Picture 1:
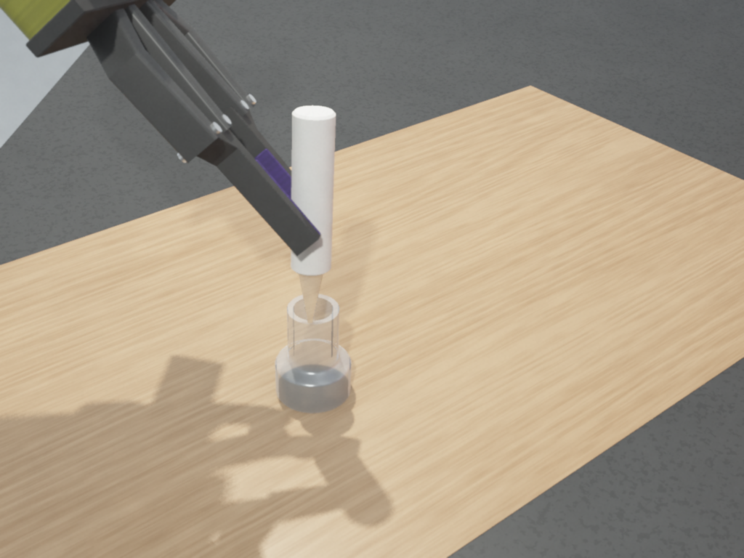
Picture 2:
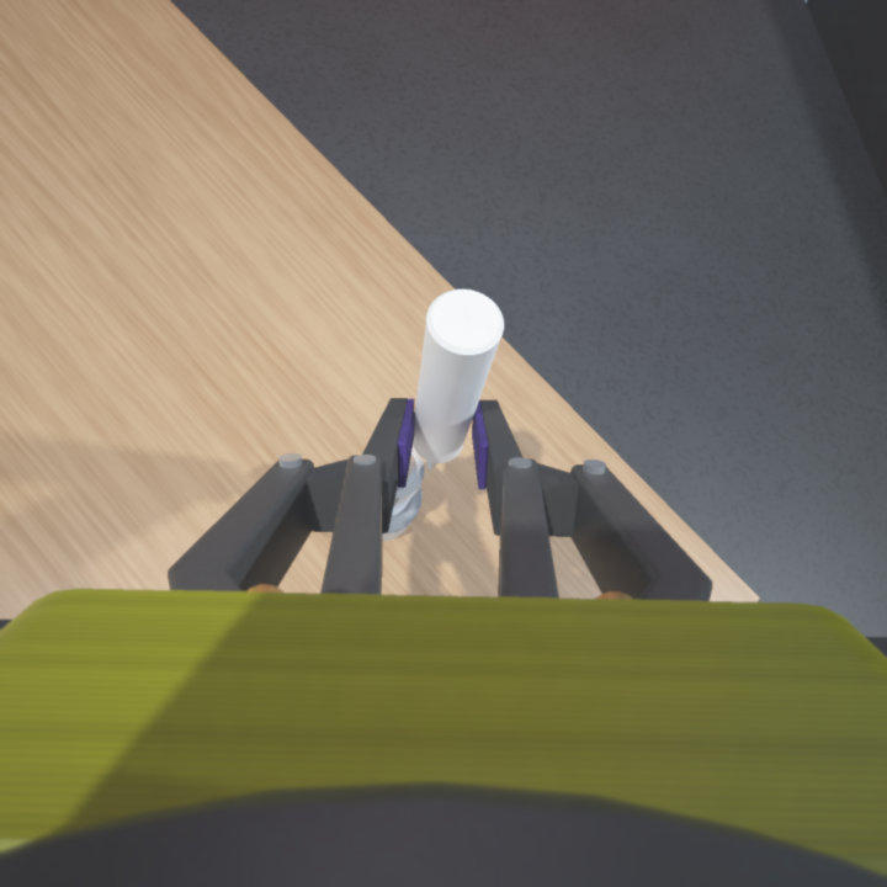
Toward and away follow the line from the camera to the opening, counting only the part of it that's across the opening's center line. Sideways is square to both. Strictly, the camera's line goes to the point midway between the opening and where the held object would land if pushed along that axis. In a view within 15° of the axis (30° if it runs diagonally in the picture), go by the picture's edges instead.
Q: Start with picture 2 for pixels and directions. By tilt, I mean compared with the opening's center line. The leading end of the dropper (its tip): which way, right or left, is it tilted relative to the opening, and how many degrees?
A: Right, 8°
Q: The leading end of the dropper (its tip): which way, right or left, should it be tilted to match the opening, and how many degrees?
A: Left, 8°
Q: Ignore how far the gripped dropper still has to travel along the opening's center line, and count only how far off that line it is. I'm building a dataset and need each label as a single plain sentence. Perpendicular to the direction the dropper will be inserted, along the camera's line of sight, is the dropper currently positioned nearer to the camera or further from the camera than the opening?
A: It is positioned further from the camera.
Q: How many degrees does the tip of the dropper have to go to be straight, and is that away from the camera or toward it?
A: 4°, toward the camera
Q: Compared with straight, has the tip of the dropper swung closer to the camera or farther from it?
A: farther
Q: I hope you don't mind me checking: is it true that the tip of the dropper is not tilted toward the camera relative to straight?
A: Yes
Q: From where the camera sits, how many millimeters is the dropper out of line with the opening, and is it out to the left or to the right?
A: 12 mm, to the right
